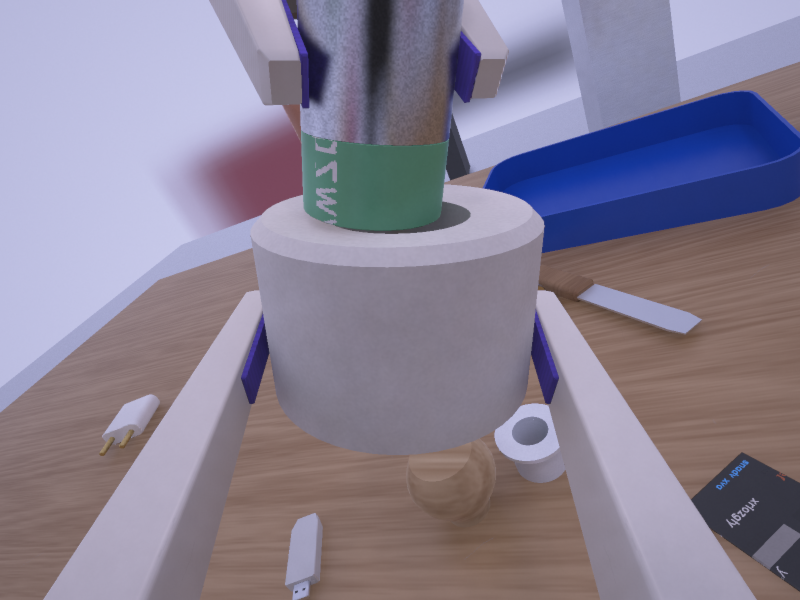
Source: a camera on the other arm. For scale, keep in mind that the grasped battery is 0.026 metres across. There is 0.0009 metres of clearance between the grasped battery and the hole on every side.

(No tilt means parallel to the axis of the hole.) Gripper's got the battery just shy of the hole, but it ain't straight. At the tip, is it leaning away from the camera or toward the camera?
Away
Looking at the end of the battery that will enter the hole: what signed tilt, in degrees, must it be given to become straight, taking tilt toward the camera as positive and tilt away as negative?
3.6°
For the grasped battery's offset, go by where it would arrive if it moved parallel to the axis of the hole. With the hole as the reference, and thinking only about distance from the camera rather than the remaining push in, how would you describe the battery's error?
Closer to the camera than the target
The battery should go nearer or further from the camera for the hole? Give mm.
Further, 1.5 mm.
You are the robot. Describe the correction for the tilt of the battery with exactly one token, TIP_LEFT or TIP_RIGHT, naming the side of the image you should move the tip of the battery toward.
TIP_RIGHT
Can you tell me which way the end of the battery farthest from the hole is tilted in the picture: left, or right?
Right
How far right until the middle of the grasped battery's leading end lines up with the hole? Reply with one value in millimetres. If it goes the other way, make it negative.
5.0
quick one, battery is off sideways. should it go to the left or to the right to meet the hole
to the right
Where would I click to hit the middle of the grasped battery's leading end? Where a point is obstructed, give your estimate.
(372, 209)
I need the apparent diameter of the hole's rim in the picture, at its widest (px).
143
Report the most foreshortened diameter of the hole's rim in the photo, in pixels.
35
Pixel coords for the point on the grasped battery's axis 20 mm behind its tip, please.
(377, 95)
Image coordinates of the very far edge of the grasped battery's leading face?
(374, 191)
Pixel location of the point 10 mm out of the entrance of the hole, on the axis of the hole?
(397, 160)
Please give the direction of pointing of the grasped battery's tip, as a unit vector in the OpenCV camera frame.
[-0.06, 0.88, 0.46]
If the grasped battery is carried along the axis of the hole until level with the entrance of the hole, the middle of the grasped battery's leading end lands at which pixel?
(373, 216)
